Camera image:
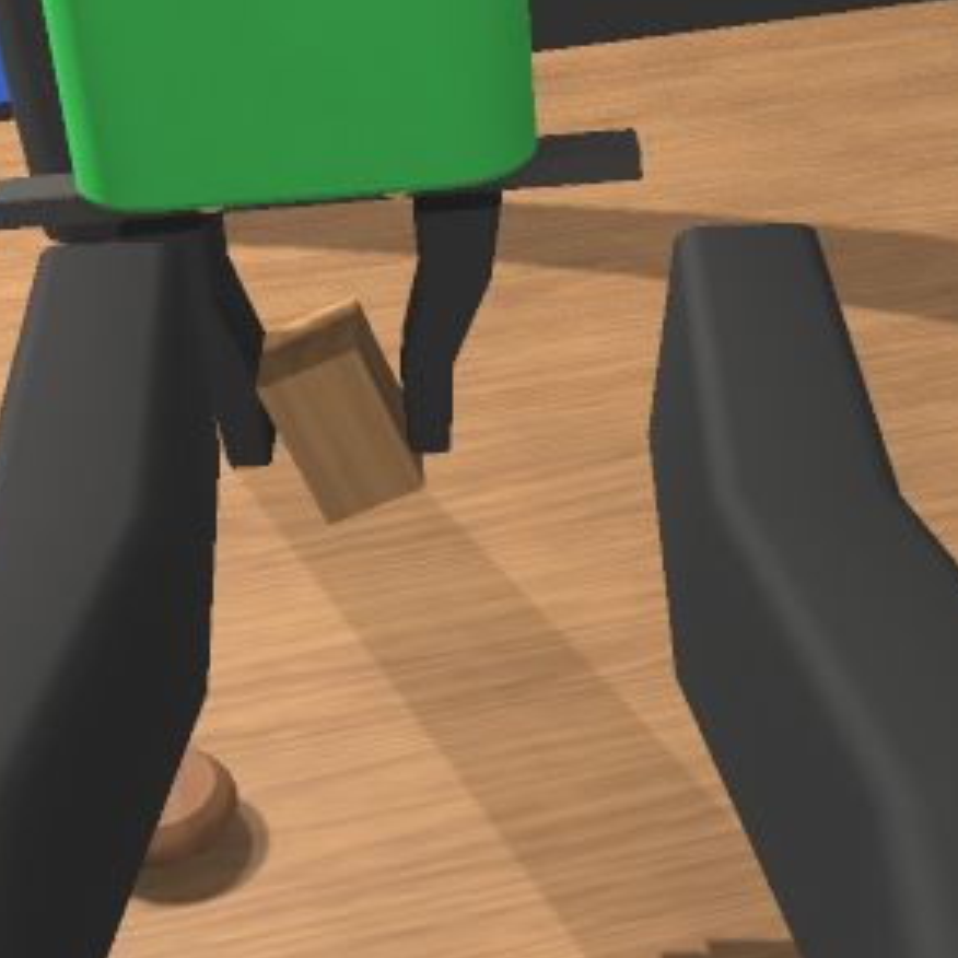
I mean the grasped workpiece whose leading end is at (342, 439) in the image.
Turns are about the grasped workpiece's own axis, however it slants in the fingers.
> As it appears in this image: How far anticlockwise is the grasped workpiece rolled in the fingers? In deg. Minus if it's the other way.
18
